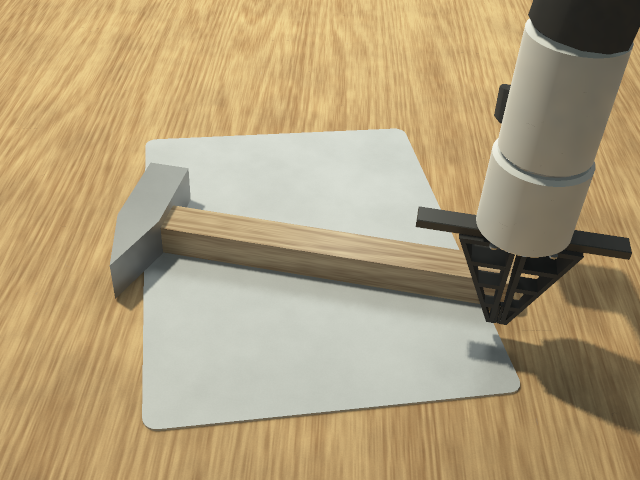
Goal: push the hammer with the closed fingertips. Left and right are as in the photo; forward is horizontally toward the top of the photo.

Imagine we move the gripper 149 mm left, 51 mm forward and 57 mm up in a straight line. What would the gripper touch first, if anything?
Nothing
